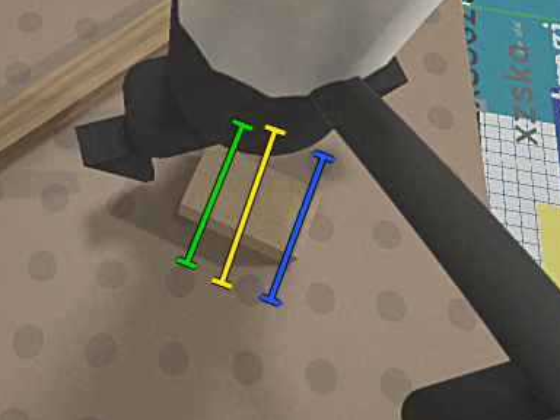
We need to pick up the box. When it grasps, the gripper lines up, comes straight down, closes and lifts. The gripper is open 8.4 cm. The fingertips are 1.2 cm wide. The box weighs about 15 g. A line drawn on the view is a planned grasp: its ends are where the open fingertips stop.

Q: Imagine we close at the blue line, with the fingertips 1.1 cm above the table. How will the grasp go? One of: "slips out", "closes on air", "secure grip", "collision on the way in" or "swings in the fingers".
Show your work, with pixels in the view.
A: Open fingertips: [270, 300] and [323, 156]
Way in: clear.
The fingers overlap it by 1.4 cm from their tips.
Width at the pads: 3.6 cm
Once gripped, the pads press on it head-on.
Weight: about 15 g
Center of mass: [248, 203], 2.9 cm horizontally from the middle of where it's gripped
The pads can hold that.
Answer: secure grip
